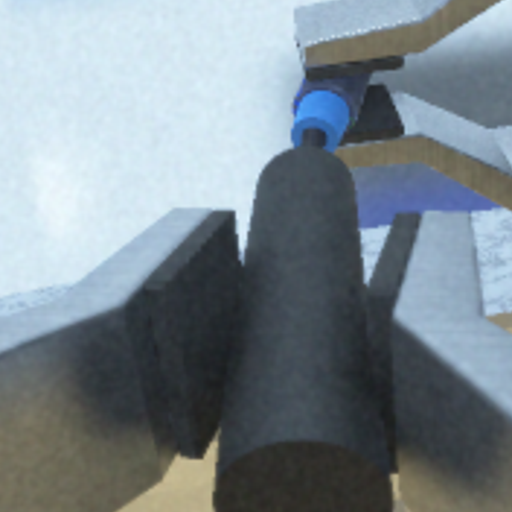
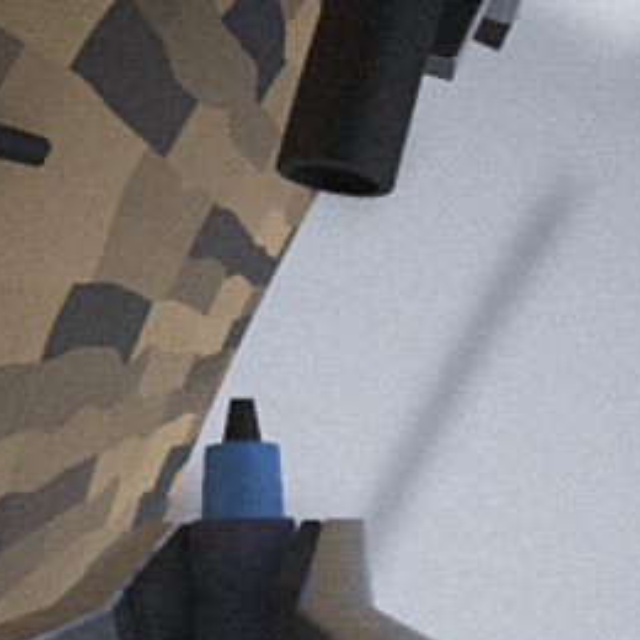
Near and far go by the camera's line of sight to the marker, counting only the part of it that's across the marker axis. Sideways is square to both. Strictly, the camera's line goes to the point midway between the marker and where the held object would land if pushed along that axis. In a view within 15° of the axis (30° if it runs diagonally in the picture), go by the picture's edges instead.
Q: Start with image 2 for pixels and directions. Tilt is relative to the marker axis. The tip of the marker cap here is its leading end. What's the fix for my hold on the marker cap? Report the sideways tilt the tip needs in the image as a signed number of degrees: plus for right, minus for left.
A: 11°
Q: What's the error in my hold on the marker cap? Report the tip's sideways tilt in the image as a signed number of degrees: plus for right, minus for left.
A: -11°
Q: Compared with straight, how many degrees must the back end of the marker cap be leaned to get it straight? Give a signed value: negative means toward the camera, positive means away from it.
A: +15°
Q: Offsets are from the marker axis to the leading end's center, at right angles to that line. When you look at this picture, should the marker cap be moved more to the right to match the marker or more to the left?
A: left
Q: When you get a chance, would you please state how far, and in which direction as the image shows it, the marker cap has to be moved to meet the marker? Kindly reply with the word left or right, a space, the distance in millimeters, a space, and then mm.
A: left 9.4 mm
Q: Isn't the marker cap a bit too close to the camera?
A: Yes
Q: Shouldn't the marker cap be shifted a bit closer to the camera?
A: No
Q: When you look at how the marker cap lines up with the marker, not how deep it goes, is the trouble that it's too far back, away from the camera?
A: No
